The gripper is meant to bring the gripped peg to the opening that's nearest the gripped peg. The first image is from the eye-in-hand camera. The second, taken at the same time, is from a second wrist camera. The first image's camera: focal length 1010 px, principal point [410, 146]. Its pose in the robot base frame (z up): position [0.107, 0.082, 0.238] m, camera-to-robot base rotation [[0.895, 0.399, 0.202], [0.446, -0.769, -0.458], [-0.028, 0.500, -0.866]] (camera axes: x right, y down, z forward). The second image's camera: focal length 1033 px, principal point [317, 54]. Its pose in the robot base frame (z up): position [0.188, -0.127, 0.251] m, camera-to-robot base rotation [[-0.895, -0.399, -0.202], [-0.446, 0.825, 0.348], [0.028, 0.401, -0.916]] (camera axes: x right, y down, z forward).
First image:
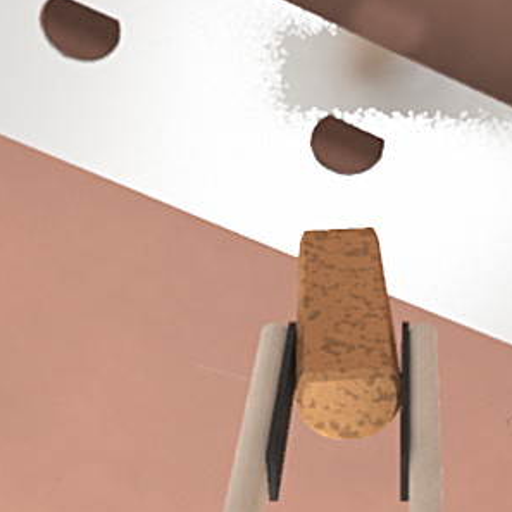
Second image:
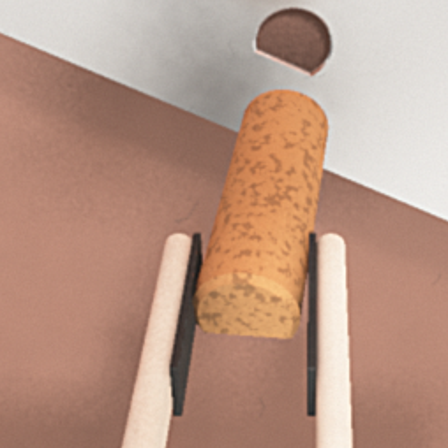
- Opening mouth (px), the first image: [347, 144]
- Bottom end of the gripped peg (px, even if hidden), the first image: [339, 246]
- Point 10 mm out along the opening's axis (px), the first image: [344, 165]
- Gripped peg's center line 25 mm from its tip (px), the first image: [343, 307]
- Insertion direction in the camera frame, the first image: [0.03, -0.50, 0.87]
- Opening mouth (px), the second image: [293, 44]
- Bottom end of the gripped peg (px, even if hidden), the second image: [286, 121]
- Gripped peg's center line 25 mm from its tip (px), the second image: [269, 200]
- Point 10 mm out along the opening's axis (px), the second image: [293, 61]
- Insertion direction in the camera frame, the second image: [-0.03, -0.40, 0.92]
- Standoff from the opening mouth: 42 mm
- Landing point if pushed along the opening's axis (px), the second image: [286, 41]
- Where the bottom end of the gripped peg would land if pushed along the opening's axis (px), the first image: [354, 146]
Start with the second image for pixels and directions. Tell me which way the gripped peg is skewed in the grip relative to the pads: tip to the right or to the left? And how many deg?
6° right
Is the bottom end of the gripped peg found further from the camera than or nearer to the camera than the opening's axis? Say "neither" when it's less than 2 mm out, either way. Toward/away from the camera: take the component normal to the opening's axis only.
neither
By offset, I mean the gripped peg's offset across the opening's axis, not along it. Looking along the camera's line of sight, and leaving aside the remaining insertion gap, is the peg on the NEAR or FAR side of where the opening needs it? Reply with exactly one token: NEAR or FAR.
NEAR
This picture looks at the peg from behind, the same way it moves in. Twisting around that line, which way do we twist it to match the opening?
Clockwise.
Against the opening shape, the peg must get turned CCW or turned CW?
CW
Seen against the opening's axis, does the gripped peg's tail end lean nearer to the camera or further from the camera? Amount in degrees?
8° further
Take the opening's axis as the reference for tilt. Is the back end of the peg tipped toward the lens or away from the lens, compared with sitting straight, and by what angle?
Away from the lens, 8°
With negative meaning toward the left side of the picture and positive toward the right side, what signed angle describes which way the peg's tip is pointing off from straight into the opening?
+7°
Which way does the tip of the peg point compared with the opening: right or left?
Right
